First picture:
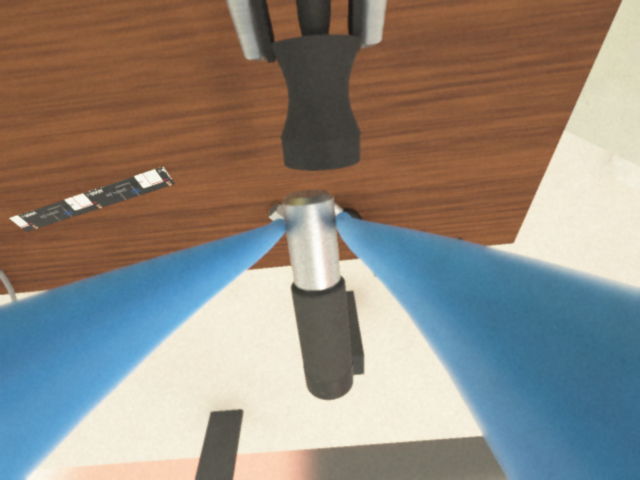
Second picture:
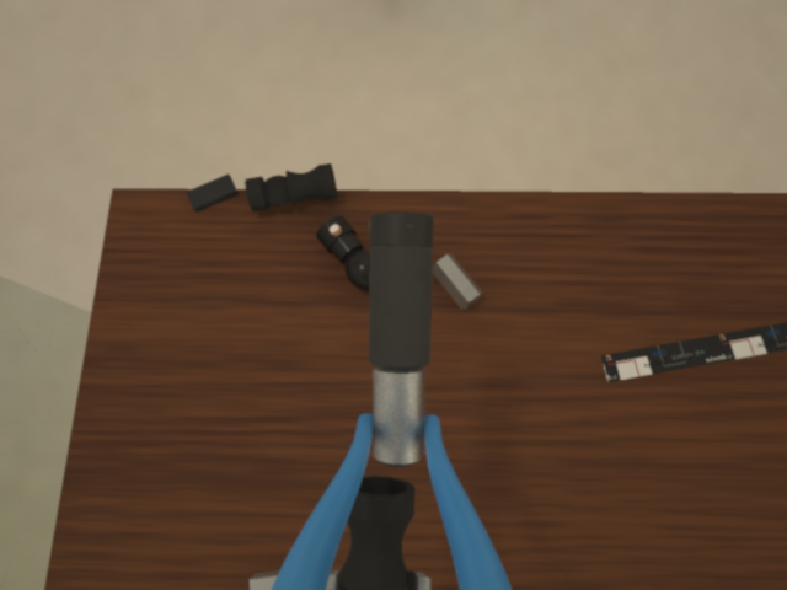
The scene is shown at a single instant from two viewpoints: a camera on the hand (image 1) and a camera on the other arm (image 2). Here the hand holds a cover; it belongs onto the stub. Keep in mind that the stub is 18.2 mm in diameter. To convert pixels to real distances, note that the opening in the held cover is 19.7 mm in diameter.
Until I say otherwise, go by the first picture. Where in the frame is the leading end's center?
[322, 161]
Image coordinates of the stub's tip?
[306, 193]
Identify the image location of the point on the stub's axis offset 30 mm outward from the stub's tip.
[294, 95]
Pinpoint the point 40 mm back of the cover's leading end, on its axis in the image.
[313, 7]
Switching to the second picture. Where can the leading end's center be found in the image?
[380, 485]
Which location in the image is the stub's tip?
[398, 459]
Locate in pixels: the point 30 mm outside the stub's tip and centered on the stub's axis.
[396, 541]
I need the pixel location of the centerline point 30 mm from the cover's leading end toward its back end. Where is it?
[374, 571]
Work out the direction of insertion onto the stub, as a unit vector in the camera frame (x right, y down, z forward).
[0.01, -1.00, -0.07]
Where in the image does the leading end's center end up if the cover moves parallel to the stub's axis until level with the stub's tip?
[380, 459]
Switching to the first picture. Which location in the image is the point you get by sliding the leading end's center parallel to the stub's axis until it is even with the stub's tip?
[325, 191]
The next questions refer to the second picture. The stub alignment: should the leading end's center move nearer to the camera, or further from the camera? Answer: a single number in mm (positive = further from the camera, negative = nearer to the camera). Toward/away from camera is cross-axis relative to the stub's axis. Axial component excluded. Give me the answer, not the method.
-0.6
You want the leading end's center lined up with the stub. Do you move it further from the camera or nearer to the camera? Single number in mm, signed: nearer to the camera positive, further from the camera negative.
+0.6
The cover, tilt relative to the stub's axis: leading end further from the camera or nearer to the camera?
further
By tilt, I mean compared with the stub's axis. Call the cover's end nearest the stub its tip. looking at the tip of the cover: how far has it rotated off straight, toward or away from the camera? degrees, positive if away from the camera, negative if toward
+6°
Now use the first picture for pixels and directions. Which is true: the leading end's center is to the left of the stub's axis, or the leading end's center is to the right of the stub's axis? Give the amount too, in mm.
right, 6.3 mm
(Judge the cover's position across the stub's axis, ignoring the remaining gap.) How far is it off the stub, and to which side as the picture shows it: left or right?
6.3 mm to the right
